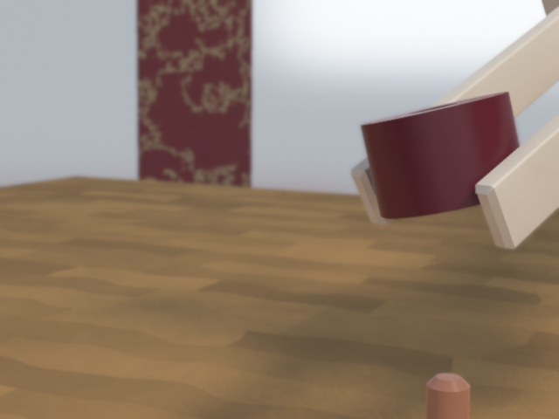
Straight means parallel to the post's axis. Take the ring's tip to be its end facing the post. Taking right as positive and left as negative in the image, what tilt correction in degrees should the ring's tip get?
-14°
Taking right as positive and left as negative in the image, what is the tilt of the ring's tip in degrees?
14°
